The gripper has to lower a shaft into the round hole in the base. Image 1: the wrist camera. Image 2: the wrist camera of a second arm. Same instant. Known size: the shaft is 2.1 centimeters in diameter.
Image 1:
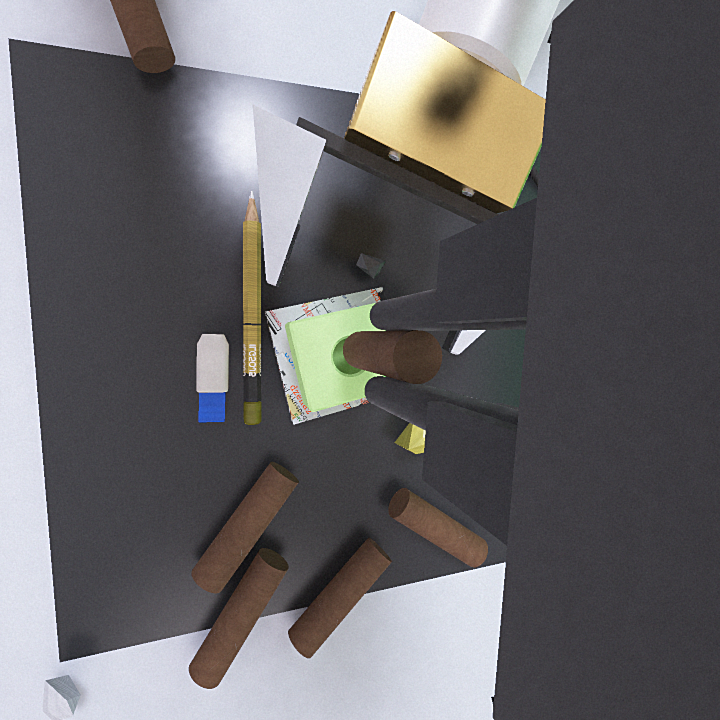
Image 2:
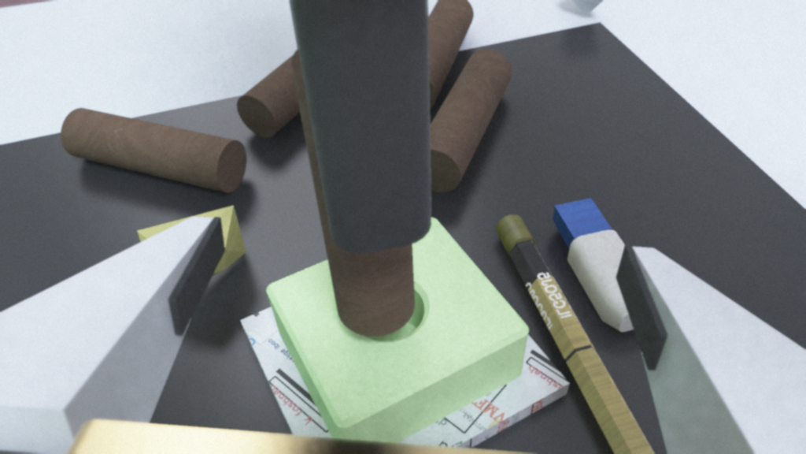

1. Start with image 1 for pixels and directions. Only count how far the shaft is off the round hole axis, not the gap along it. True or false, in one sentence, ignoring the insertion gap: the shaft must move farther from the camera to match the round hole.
False, it must not move farther from the camera.

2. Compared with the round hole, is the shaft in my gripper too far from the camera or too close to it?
It's too far from the camera.

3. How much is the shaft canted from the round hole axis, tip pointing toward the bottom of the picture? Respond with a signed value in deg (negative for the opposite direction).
0

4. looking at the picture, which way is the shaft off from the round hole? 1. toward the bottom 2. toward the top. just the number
2
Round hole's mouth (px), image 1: [351, 356]
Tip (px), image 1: [360, 349]
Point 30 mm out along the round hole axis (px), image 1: [367, 359]
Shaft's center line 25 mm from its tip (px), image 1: [375, 351]
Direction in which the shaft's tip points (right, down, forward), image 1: [-0.30, -0.06, 0.95]
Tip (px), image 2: [376, 304]
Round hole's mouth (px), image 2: [386, 306]
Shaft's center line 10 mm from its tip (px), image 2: [373, 280]
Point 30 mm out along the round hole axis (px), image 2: [379, 232]
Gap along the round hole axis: 7.3 mm
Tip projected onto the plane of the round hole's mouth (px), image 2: [377, 320]
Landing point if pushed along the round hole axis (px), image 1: [357, 349]
